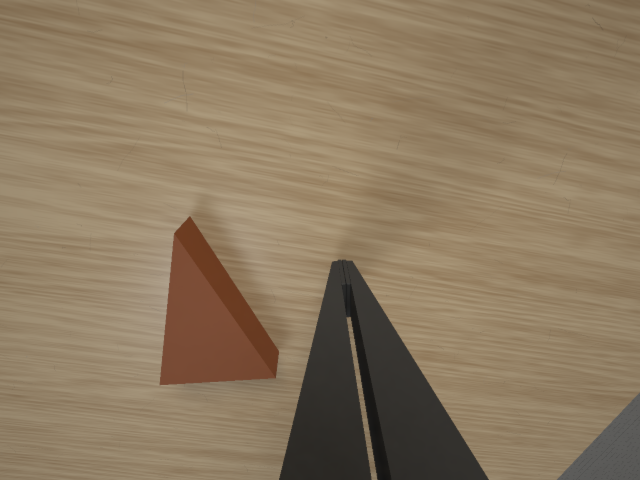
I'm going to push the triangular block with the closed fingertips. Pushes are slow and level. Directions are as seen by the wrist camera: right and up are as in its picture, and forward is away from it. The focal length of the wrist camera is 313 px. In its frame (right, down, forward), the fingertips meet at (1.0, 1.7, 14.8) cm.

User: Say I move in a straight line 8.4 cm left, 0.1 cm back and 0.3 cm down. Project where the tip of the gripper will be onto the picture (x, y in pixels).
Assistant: (163, 281)

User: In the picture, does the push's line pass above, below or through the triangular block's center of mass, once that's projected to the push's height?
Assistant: Above it

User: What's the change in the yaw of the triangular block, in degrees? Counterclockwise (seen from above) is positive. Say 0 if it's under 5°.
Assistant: 46

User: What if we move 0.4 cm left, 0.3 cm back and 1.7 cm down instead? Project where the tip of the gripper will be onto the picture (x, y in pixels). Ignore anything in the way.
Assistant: (334, 311)
